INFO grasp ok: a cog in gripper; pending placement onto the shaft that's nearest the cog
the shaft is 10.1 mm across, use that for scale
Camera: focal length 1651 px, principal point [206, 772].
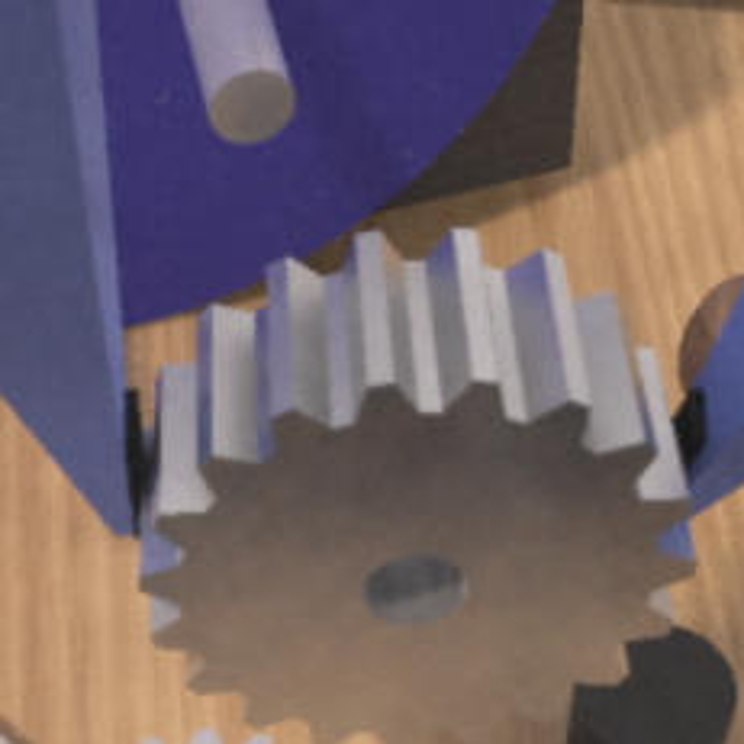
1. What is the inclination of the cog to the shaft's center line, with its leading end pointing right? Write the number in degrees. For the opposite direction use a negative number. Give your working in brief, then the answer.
Leading end at [400, 444]
20 mm back along its center line: [414, 586]
If it were straight, that would be at [447, 598]
The difference has a component of 28.7 px left
At about 10.21 px/mm, that's 28.7 / 10.21 = 2.8 mm
Its back end leans asin(2.8 / 20) = 8° that way, so its leading end points right
Answer: +8
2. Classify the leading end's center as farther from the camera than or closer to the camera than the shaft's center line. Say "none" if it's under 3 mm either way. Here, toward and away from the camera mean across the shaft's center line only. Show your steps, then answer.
Leading end at [400, 444], shaft at [252, 107]
Gap along the axis ≈ 46.3 mm
Pushed straight on, it lands at [309, 145]
Its miss has a component of 55.1 px farther from the camera
Scale that way ≈ 6.79 px/mm
Offset = 55.1 / 6.79 = 8.1 mm
Answer: Farther
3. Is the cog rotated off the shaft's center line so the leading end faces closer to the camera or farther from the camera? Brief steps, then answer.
If it were straight, the cog would be seen about 52° from end-on
It's seen about 44° from end-on
Its back end leans 52 - 44 = 8° closer to the camera, so its leading end points farther from the camera
Answer: Farther
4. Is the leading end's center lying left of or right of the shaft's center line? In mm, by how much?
5.1 mm right
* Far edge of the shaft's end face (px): [262, 140]
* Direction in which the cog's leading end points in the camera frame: [0.00, -0.82, 0.58]
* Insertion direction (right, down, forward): [-0.18, -0.86, 0.48]
